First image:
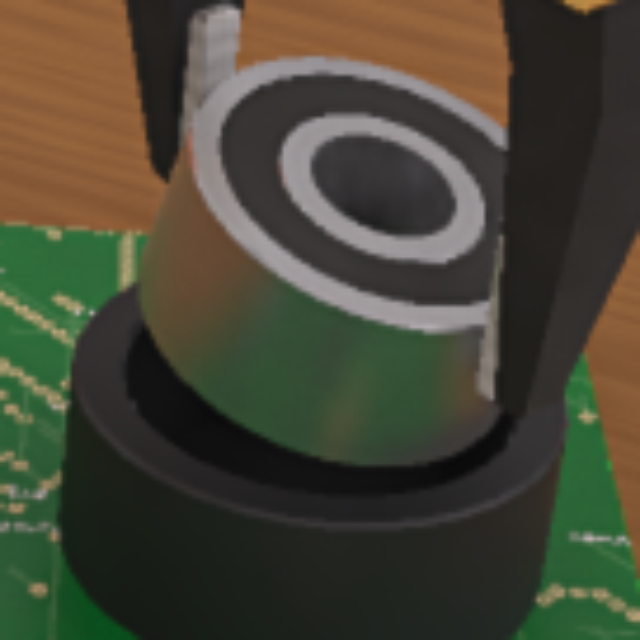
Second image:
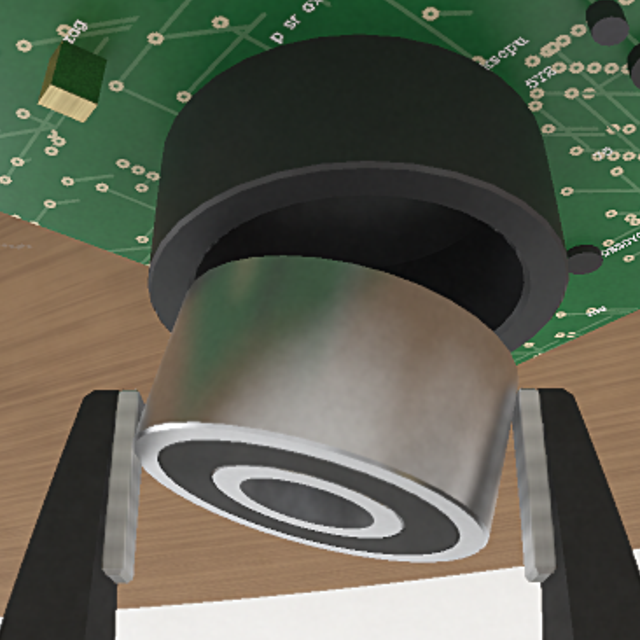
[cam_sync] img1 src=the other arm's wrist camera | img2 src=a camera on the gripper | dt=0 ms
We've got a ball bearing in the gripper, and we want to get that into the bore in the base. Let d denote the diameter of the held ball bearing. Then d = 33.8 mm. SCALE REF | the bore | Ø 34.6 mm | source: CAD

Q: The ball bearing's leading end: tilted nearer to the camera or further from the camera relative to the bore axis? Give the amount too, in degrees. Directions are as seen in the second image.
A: 1 deg nearer

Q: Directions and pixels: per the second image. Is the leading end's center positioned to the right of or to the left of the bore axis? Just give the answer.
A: Left

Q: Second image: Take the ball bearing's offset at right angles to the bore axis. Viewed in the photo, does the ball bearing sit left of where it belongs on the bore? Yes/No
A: Yes

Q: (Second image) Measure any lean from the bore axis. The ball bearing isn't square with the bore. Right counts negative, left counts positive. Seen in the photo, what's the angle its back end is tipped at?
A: 15°

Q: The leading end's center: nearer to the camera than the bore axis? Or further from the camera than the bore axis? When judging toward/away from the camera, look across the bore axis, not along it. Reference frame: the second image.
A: Nearer

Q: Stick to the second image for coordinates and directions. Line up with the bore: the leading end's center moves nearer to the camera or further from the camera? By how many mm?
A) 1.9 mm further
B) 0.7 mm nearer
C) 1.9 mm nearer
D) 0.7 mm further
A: A
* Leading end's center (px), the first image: [325, 320]
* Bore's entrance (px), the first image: [320, 377]
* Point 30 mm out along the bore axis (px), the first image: [360, 73]
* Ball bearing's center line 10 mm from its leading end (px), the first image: [362, 235]
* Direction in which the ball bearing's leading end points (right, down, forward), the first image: [-0.29, 0.79, 0.53]
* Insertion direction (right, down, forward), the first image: [-0.10, 0.92, 0.39]
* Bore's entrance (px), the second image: [359, 302]
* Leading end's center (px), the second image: [348, 355]
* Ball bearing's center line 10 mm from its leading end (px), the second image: [322, 448]
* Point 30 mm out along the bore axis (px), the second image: [368, 588]
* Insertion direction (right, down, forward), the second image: [0.00, -0.92, 0.39]
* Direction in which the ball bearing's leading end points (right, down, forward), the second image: [0.26, -0.90, 0.35]
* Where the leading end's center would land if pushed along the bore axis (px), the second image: [346, 293]
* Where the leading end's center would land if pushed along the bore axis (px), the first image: [316, 391]

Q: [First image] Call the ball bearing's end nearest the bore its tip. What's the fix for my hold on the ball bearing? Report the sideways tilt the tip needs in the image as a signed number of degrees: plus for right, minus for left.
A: 12°
